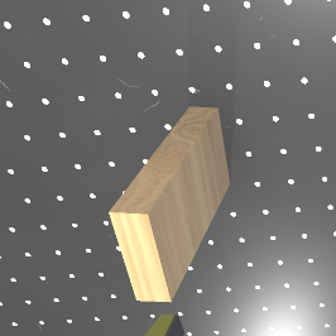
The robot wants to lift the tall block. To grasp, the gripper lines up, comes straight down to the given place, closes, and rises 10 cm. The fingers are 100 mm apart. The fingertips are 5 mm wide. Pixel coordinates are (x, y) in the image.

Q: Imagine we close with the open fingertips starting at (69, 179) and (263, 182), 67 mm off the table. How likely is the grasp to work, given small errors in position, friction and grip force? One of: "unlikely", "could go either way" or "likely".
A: likely
